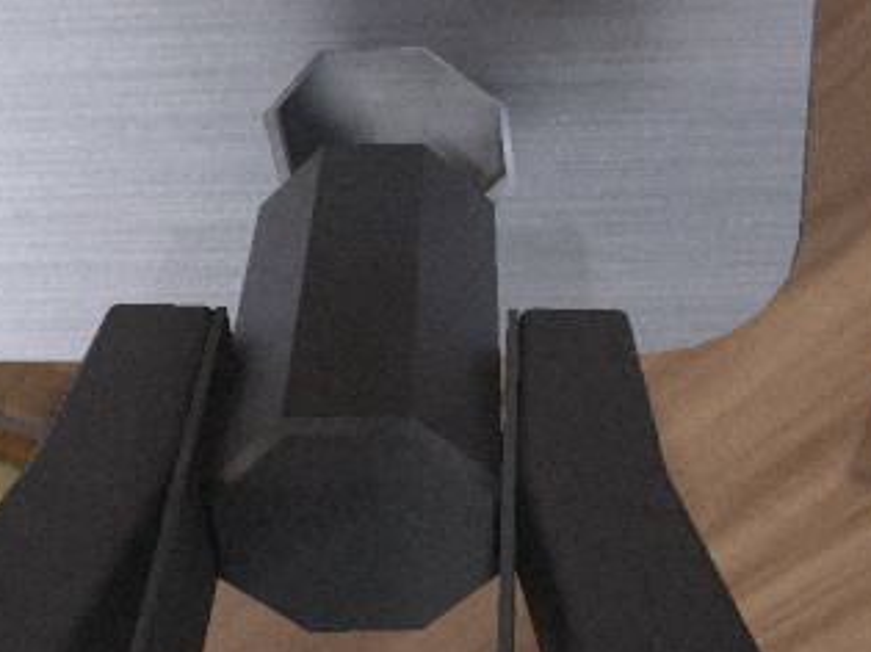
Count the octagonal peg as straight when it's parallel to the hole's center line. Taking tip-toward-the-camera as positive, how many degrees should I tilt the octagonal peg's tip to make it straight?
9 degrees

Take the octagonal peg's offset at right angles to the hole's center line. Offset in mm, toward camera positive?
-0.8 mm

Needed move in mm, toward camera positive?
0.8 mm

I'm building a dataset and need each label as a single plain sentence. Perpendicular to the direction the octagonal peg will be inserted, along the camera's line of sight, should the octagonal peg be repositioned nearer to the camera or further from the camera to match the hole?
It should be repositioned nearer to the camera.

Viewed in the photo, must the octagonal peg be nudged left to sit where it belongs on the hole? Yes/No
Yes

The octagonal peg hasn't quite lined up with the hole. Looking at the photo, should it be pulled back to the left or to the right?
It should be pulled back to the left.

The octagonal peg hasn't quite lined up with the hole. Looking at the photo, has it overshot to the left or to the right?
It has overshot to the right.

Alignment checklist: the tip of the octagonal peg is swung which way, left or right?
left

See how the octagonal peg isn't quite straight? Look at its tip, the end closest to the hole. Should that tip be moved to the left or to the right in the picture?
Right

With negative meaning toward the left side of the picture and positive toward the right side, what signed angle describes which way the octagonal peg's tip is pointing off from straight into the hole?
-4°
